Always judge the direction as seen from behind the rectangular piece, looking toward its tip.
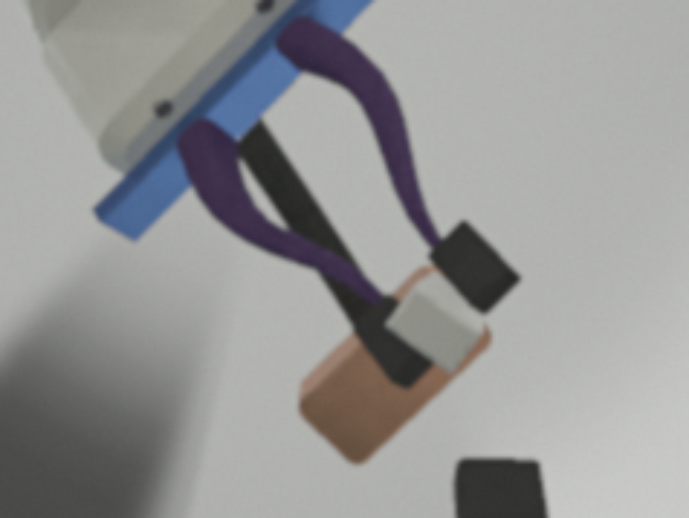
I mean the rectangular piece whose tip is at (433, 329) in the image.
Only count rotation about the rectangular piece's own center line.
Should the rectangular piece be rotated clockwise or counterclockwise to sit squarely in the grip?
Counterclockwise
